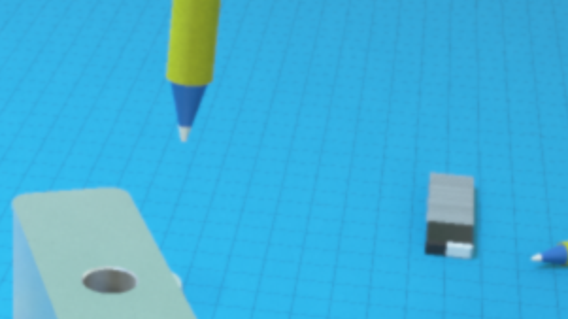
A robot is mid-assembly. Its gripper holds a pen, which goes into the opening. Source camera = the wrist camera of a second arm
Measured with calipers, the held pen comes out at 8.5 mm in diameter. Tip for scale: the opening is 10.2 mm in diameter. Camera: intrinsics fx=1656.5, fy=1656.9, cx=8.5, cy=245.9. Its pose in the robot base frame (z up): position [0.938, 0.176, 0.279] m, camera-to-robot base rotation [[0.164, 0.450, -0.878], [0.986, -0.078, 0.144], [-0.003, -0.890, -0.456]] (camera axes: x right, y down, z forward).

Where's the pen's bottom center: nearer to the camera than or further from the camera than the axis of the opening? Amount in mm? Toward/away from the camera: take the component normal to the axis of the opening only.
5 mm further
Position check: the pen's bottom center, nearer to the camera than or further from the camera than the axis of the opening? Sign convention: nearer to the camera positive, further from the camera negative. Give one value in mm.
-5
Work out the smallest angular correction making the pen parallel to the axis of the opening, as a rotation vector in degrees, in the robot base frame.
[3, 1, 0]
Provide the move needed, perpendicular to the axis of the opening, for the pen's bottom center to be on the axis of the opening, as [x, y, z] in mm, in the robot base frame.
[1.9, -13.7, 0.0]
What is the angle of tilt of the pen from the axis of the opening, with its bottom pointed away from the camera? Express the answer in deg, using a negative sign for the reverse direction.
-2
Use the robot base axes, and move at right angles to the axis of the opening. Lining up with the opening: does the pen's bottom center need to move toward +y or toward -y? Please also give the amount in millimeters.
14 mm -y
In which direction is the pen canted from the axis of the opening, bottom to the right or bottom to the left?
Left
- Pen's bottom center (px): (183, 140)
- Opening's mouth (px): (109, 279)
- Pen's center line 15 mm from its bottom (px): (190, 63)
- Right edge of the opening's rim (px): (136, 281)
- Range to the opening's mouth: 31.4 cm
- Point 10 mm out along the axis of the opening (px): (111, 232)
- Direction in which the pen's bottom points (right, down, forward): [-0.04, 0.90, 0.43]
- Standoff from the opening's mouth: 27 mm
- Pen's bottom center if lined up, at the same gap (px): (113, 149)
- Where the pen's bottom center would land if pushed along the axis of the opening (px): (177, 269)
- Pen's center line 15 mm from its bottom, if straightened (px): (187, 64)
